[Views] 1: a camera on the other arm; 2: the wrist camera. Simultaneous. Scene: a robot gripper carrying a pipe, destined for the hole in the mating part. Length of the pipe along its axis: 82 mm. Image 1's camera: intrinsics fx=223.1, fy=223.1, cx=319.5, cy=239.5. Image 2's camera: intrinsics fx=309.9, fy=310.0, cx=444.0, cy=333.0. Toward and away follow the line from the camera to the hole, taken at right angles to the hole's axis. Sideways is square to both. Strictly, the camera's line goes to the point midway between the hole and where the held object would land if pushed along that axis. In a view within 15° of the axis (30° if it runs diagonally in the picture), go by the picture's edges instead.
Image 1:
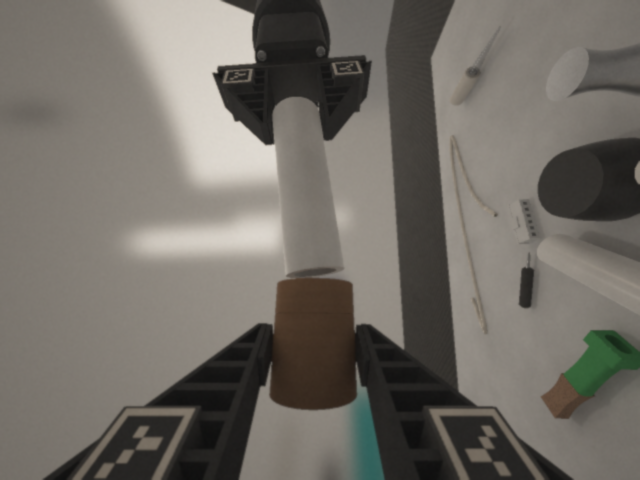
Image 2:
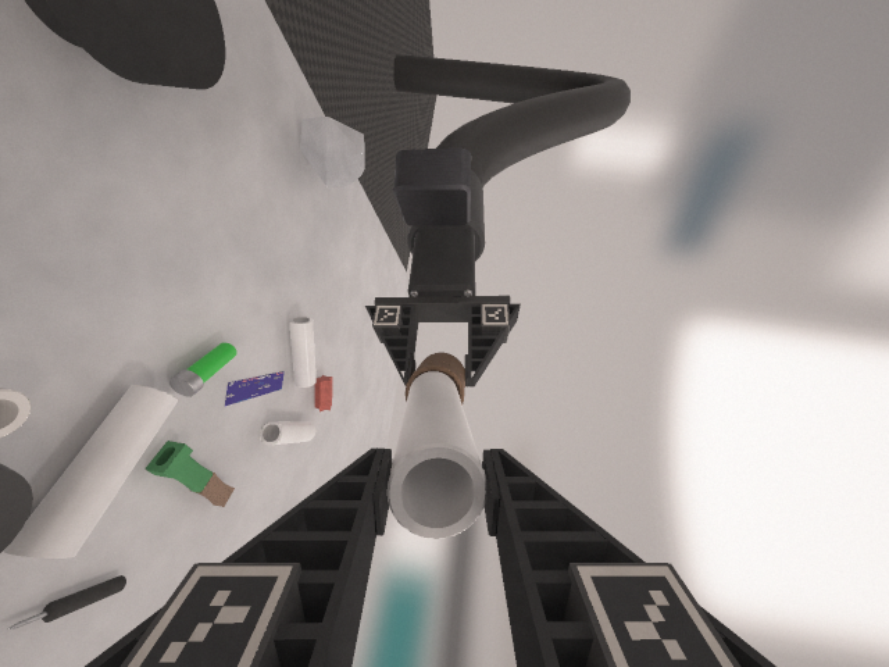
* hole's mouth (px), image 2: (434, 395)
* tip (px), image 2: (433, 395)
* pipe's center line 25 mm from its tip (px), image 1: (308, 217)
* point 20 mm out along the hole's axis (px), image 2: (429, 409)
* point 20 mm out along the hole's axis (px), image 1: (315, 238)
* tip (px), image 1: (315, 272)
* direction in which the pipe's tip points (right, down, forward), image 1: [0.13, 0.95, -0.29]
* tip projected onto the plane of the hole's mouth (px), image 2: (434, 392)
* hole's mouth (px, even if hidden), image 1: (315, 283)

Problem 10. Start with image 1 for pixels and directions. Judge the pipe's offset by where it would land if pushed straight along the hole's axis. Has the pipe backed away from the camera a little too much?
No

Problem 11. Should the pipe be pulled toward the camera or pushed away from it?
pushed

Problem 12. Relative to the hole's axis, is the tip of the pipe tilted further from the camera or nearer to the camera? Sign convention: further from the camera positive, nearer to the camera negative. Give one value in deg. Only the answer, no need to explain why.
1.7

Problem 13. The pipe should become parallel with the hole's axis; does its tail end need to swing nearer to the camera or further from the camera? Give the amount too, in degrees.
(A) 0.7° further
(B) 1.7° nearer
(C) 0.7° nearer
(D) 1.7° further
D
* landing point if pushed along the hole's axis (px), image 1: (315, 283)
